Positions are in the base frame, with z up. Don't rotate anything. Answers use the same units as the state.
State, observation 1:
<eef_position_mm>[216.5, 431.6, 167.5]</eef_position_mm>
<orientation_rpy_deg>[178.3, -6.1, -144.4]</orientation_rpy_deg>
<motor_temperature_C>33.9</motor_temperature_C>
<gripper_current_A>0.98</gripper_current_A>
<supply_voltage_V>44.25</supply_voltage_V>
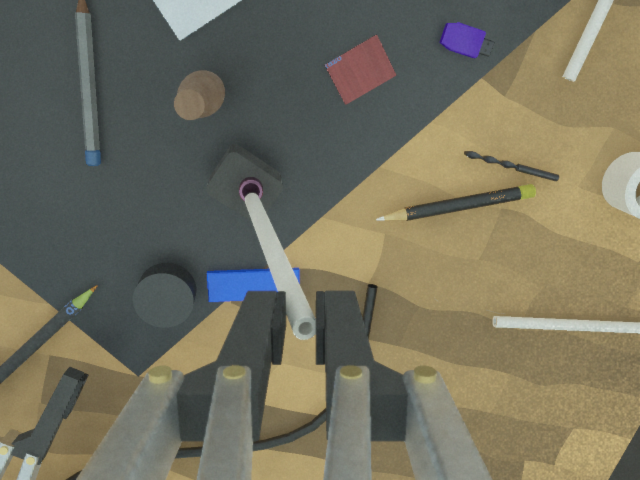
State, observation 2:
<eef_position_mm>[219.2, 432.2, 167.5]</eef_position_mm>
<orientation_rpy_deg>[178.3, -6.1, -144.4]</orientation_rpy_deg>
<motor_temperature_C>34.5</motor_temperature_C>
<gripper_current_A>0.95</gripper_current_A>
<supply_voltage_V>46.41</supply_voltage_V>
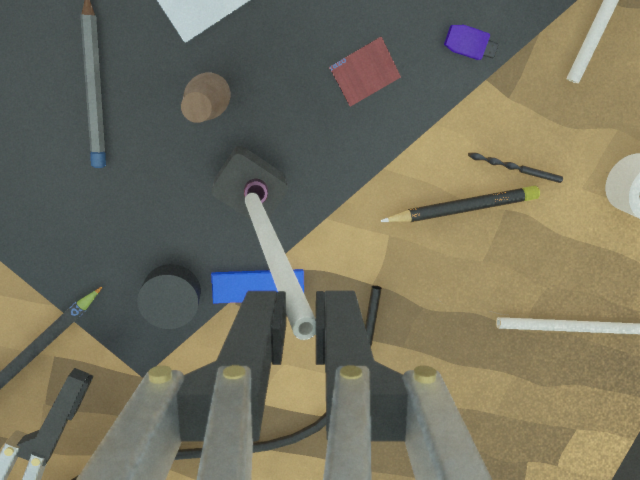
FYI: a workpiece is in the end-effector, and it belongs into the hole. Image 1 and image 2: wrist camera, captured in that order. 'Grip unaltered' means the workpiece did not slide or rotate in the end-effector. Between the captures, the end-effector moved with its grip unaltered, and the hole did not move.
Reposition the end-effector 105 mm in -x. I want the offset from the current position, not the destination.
[-105.0, 0.0, 0.0]
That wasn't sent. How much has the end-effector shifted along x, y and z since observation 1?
[2.7, 0.6, 0.0]
